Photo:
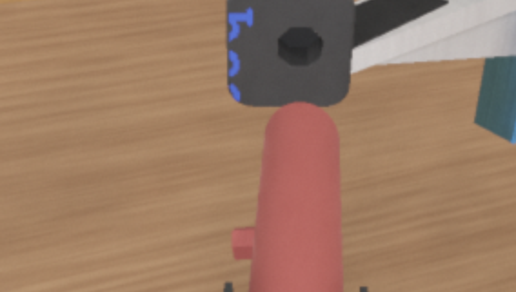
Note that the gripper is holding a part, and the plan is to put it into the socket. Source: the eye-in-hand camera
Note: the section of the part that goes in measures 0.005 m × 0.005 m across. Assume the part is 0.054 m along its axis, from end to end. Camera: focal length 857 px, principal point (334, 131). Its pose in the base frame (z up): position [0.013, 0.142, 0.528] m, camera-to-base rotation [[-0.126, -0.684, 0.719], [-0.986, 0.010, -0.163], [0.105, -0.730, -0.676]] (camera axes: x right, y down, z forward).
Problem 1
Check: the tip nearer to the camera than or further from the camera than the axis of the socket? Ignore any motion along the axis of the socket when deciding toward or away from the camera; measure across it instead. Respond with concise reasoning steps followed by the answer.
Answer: Tip at (302, 117), socket at (300, 47)
Gap along the axis ≈ 10.0 mm
Pushed straight in, it lands at (300, 75)
Its miss has a component of 27.4 px further from the camera
Scale that way ≈ 6.5 px/mm
Offset = 27.4 / 6.5 = 4.2 mm
Answer: Further
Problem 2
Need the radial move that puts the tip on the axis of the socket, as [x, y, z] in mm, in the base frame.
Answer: [0.6, 0.3, 4.2]
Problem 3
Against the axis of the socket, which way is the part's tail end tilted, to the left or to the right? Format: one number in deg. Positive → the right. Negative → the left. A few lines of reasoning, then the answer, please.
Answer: Tip at (302, 117)
20 mm back along its center line: (299, 218)
If it were straight, that would be at (309, 223)
The difference has a component of 10.0 px to the left
At about 9.49 px/mm, that's 10.0 / 9.49 = 1.1 mm
Its tail end leans asin(1.1 / 20) = 3° that way, so its tip points to the right
Answer: -3
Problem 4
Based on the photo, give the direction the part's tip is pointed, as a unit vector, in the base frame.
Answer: [0.98, -0.13, -0.16]
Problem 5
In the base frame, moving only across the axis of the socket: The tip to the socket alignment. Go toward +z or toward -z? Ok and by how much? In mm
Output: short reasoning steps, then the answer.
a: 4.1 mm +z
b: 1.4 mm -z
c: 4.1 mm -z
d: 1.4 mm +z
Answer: Move to the right ≈ 0.2 mm, along [-0.06, -0.99, 0.13]
Move further from the camera ≈ -4.2 mm, along [-0.15, -0.12, -0.98]
z: 0.2 × 0.13 + -4.2 × -0.98 = 4.1 mm
Answer: a
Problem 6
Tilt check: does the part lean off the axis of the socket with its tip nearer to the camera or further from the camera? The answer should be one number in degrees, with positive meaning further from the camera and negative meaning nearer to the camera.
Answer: 2
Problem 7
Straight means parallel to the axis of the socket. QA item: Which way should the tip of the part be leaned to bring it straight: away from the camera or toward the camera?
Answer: The tip should be leaned 2° toward the camera.
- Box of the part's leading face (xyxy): [287, 103, 318, 129]
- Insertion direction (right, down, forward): [-0.06, -0.58, 0.82]
